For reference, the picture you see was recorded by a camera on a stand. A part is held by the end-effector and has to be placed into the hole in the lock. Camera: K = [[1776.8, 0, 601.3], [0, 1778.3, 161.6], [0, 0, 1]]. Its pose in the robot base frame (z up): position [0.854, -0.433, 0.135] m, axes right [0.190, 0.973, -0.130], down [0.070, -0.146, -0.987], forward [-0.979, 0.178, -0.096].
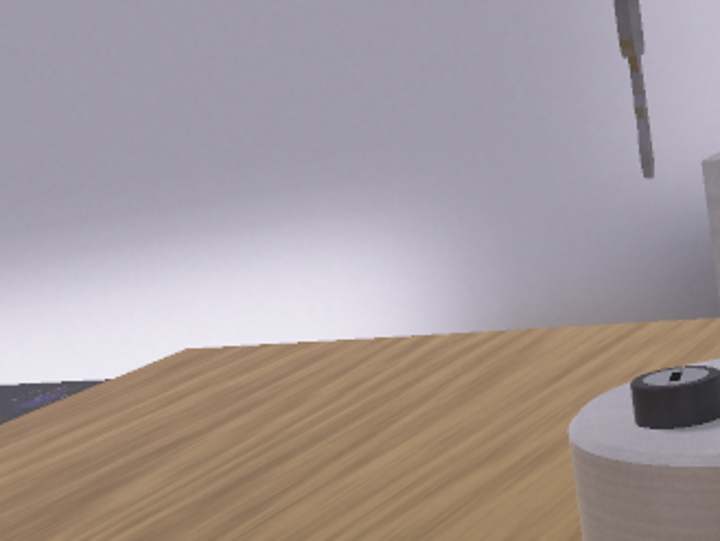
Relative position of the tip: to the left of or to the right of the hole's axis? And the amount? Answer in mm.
0 mm

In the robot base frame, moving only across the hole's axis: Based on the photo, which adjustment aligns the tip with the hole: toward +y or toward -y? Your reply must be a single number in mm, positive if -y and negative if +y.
0

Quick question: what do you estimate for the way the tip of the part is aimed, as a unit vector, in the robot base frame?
[0.00, 0.00, -1.00]

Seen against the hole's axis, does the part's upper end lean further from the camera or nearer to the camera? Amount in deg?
0°

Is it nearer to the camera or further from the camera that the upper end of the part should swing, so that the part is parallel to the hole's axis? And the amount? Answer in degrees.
0°

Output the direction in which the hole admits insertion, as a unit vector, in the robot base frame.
[0.00, 0.00, -1.00]
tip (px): (649, 177)
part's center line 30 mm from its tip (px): (630, 34)
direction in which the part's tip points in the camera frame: [0.13, 0.99, 0.10]

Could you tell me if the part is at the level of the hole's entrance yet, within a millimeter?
no
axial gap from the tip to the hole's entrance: 42 mm
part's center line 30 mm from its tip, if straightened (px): (630, 34)
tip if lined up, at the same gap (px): (650, 177)
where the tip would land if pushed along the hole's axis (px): (675, 376)
